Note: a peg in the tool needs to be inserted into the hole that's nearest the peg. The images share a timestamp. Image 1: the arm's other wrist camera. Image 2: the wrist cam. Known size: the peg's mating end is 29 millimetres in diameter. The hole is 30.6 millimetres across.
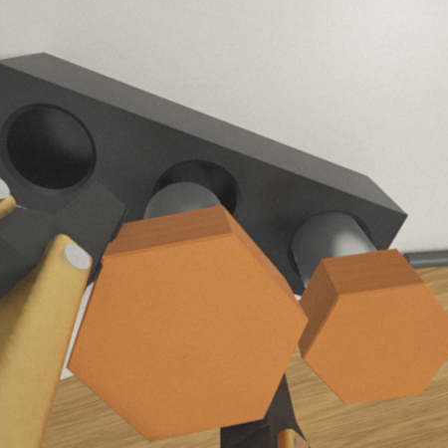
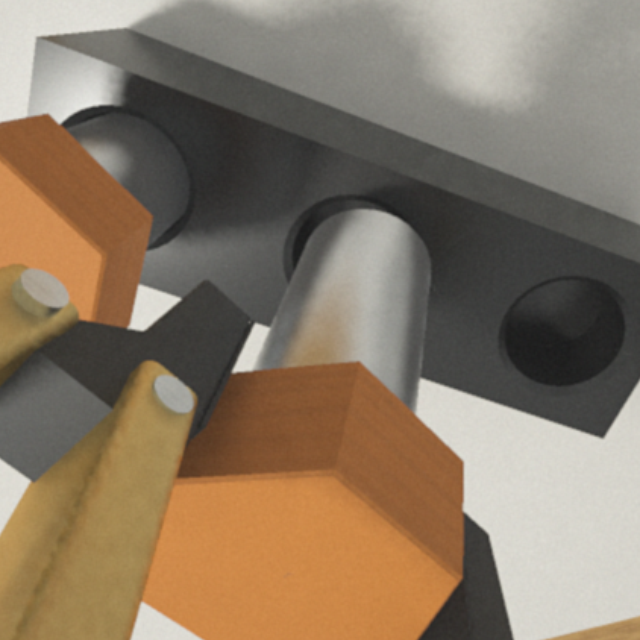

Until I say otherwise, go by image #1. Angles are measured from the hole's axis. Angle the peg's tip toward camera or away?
toward
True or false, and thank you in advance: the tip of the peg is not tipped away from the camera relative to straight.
False
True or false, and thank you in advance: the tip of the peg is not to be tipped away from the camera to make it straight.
True
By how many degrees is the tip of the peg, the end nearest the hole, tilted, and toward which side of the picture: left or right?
3° to the left
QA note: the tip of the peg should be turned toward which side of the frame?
Right
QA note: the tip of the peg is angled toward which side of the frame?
Left
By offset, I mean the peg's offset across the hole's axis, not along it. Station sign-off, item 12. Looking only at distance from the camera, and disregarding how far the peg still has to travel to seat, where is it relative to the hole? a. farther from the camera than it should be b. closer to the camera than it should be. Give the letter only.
a
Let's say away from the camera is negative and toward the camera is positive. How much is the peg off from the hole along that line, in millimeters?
-4 mm
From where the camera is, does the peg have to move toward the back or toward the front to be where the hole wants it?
front
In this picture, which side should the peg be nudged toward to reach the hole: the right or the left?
It should be nudged toward the right.
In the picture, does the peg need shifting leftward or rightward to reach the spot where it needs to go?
It needs shifting rightward.
